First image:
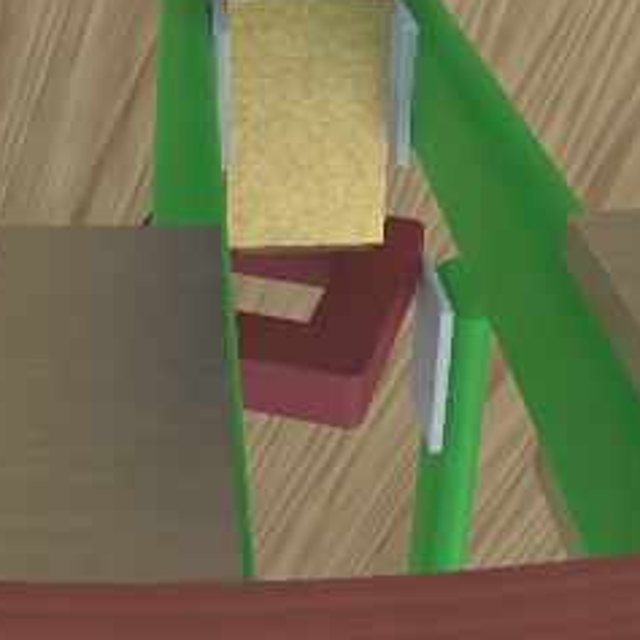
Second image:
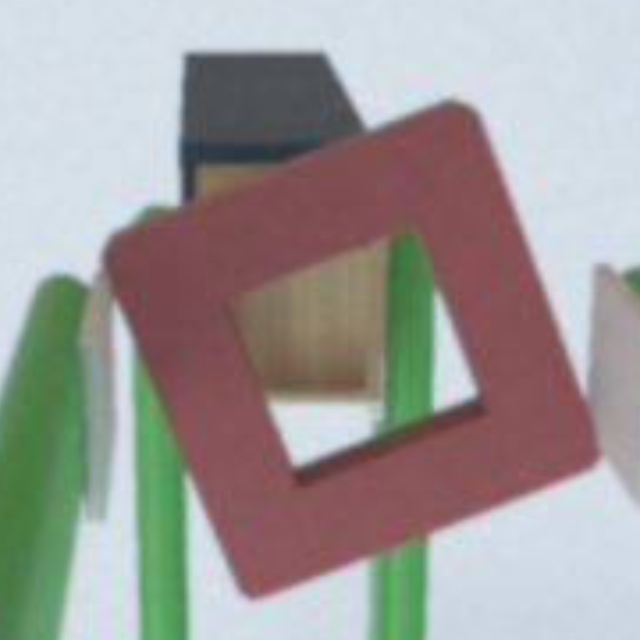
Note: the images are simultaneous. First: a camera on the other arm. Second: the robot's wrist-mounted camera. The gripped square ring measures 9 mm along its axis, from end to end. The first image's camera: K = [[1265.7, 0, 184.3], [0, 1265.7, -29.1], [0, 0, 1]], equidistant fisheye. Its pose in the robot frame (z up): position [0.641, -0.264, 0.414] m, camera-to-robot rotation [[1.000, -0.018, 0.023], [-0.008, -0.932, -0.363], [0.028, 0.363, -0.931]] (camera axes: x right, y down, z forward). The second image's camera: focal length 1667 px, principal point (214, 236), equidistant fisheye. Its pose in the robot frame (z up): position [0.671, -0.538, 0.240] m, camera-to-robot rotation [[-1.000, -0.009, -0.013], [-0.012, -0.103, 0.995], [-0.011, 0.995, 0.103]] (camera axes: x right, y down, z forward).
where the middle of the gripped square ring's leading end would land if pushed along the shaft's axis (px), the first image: (256, 228)

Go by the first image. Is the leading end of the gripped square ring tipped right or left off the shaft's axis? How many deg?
0 deg
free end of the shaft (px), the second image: (292, 322)
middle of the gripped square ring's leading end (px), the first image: (256, 268)
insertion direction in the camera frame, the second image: [-0.01, -0.24, 0.97]

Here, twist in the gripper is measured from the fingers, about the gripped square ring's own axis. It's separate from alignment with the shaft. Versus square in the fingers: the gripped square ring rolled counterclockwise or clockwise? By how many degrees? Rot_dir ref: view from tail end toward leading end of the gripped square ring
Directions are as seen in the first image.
21 deg counterclockwise
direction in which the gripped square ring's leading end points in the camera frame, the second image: [0.00, -0.14, 0.99]
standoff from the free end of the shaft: 6.2 mm
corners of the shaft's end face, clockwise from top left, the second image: (216, 250), (368, 248), (366, 391), (217, 394)
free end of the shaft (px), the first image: (298, 226)

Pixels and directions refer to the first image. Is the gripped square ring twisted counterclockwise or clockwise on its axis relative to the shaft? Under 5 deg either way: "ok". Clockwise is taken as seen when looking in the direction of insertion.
counterclockwise
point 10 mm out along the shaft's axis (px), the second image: (297, 350)

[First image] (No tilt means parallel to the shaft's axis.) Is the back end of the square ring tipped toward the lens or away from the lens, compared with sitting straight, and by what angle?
Away from the lens, 6°

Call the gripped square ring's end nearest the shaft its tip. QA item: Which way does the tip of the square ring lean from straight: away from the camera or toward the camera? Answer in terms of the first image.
The tip leans 6° toward the camera.

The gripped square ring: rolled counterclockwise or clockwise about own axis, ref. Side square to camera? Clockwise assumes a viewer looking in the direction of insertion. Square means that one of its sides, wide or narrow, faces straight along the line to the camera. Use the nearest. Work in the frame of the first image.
counterclockwise

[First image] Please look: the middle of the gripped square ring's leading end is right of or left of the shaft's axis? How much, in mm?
5.8 mm left
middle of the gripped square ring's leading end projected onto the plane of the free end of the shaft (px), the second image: (345, 324)
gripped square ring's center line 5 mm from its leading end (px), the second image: (354, 351)
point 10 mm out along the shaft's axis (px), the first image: (296, 290)
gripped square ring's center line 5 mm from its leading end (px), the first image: (256, 298)
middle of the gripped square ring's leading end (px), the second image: (350, 341)
